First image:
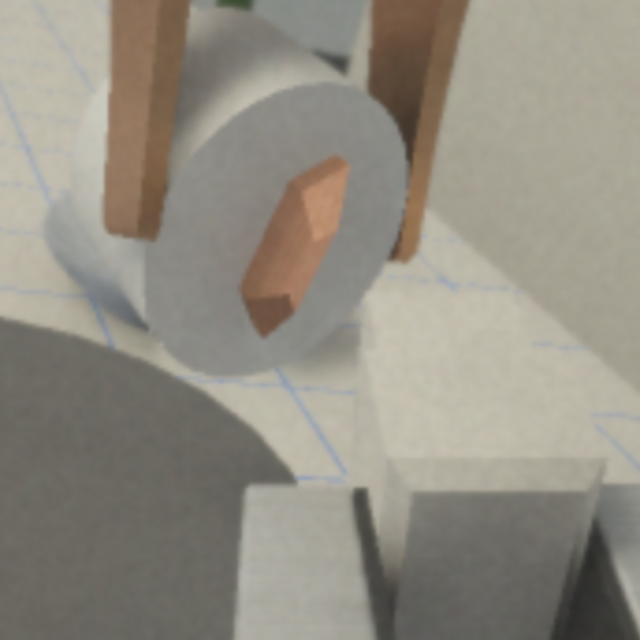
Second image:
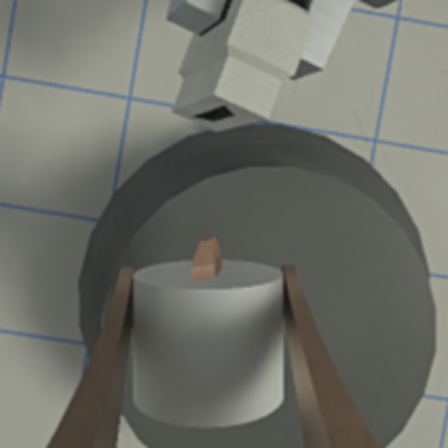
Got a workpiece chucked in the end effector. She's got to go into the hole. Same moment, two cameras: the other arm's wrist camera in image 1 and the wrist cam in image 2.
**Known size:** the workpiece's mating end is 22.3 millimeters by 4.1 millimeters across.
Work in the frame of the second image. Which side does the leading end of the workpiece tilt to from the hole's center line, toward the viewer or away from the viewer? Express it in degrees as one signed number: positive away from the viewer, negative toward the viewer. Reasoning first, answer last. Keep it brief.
If it were straight, the workpiece would be seen about 87° from end-on
It's seen about 97° from end-on
Its rear end leans 97 - 87 = 10° away from the viewer, so its leading end points toward the viewer
So: -10

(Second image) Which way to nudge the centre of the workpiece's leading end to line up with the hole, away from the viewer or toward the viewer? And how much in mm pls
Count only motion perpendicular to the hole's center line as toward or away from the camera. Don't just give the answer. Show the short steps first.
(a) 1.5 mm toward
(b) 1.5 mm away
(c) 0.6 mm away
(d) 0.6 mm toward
The second image: leading end at (208, 238), hole at (215, 115)
The first image: leading end at (308, 269), hole at (418, 431)
Let g be the gap along the axis, d the offset away from the second image's camera, and s the offset to the right in the second image
s ≈ 7.5 mm
In the second image it looks 24.9 mm out along the axis: 0.98 g + 0.22 d - 0.01 s = 24.9
In the first image it looks 19.1 mm out along the axis: 0.67 g - 0.62 d + 0.42 s = 19.1
Solving: g = 25.2 mm, d = 1.5 mm
So: a

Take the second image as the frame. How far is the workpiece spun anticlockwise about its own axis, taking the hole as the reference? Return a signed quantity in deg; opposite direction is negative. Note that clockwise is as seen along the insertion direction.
26

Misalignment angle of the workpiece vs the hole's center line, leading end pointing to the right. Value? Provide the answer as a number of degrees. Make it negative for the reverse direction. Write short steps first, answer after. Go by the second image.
Leading end at (208, 238)
30 mm back along its center line: (208, 381)
If it were straight, that would be at (158, 378)
The difference has a component of 49.7 px to the right
At about 4.85 px/mm, that's 49.7 / 4.85 = 10.2 mm
Its rear end leans asin(10.2 / 30) = 20° that way, so its leading end points to the left
So: -20
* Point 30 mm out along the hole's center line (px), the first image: (373, 252)
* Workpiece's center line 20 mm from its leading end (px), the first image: (231, 189)
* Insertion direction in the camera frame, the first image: [0.00, 0.57, -0.82]
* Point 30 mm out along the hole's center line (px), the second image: (167, 247)
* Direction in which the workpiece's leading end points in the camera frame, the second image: [0.00, -1.00, 0.03]
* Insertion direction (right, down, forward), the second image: [0.34, -0.92, 0.18]
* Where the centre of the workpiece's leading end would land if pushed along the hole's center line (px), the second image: (247, 128)
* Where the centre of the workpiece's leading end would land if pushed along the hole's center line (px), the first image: (334, 423)
